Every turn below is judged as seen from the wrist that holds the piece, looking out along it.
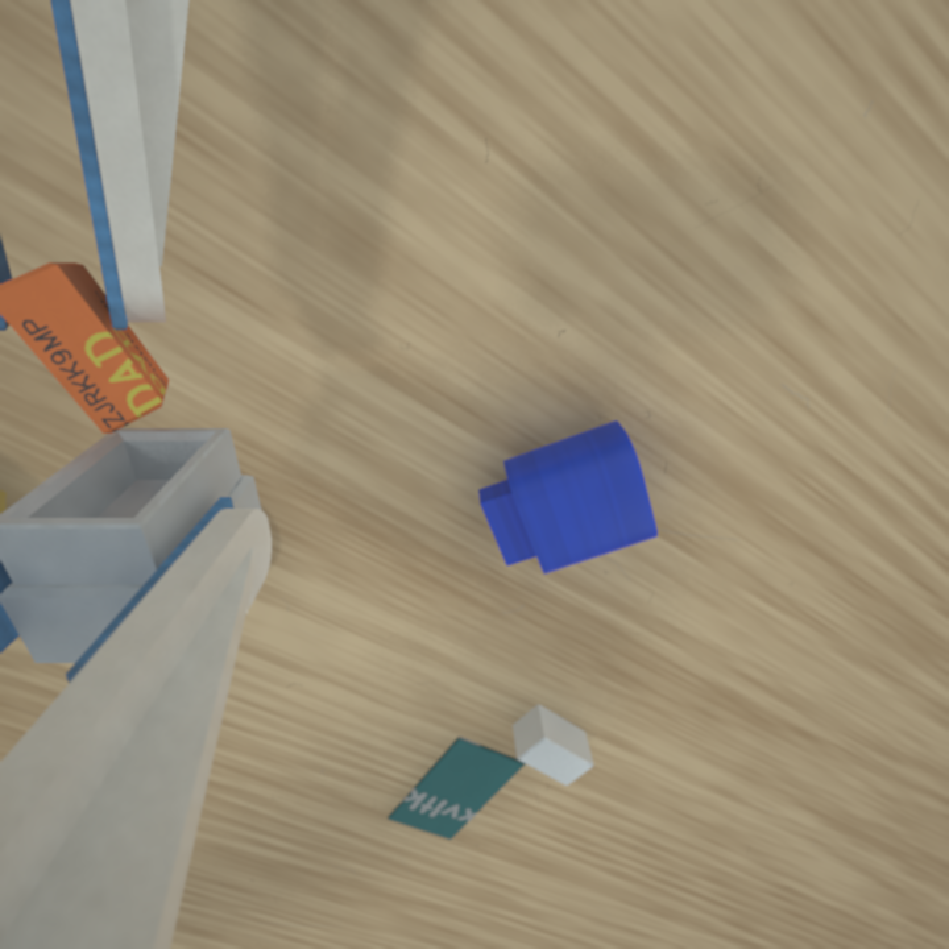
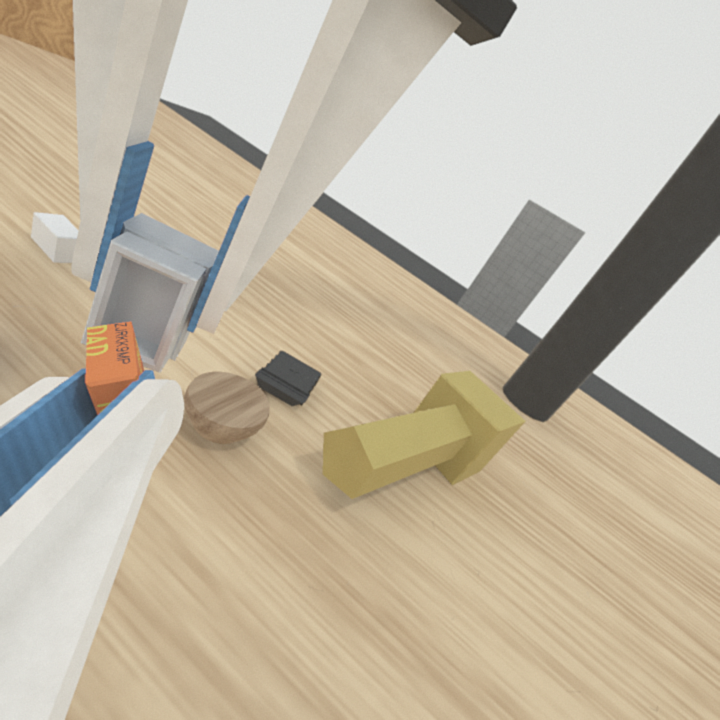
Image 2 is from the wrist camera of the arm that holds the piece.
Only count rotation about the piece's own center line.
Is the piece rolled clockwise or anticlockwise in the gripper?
clockwise
